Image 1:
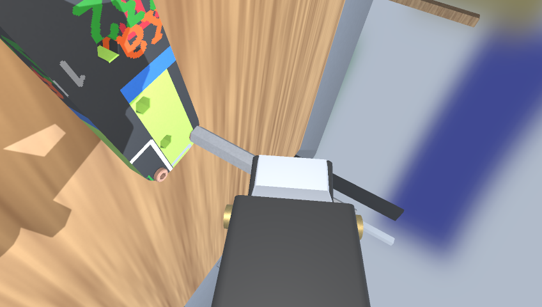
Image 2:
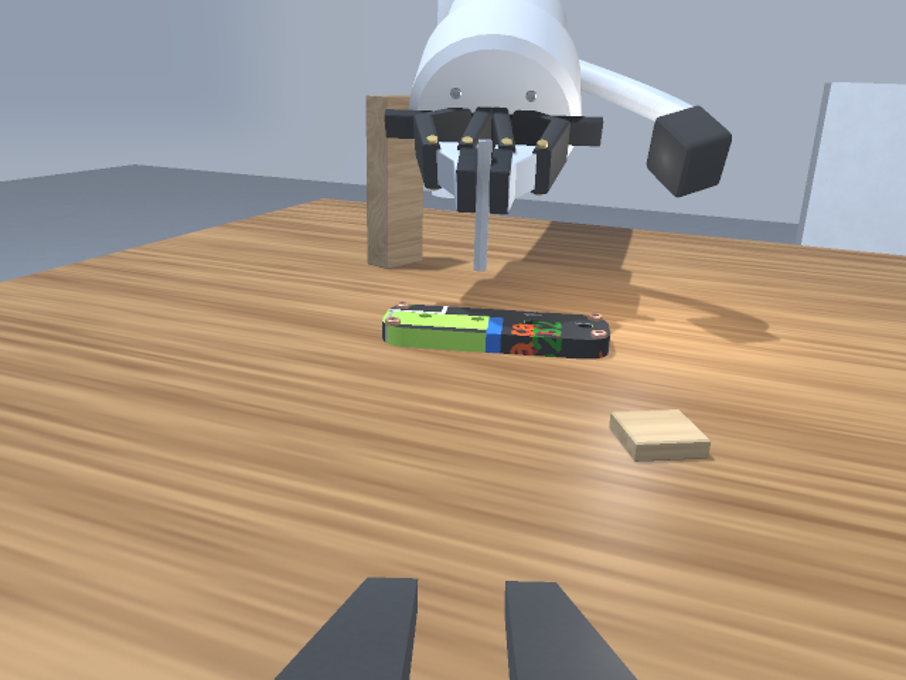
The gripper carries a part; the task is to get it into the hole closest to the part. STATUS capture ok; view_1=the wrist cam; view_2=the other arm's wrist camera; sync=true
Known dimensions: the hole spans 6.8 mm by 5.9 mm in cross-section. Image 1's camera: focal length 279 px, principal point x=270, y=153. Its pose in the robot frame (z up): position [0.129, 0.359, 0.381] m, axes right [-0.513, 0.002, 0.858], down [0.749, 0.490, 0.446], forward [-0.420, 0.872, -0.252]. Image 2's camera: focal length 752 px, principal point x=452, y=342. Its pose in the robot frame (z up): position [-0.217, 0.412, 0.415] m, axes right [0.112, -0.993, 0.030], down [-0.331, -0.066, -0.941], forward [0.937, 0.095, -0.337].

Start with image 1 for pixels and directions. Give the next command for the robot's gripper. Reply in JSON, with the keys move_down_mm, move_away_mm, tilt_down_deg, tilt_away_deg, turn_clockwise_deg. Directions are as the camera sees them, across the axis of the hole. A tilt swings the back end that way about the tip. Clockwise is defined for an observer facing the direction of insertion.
{"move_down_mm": 0.1, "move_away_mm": 0.0, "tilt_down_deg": 0, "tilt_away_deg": 0, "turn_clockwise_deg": 0}
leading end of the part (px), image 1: x=195, y=133
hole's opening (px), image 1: x=143, y=105
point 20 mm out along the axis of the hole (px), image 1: x=189, y=130
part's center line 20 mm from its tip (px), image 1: x=247, y=161
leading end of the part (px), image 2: x=479, y=269
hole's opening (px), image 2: x=477, y=318
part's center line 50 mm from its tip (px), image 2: x=484, y=151
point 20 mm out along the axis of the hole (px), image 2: x=479, y=274
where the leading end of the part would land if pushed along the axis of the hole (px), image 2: x=477, y=318
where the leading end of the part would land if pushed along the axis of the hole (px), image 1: x=143, y=105
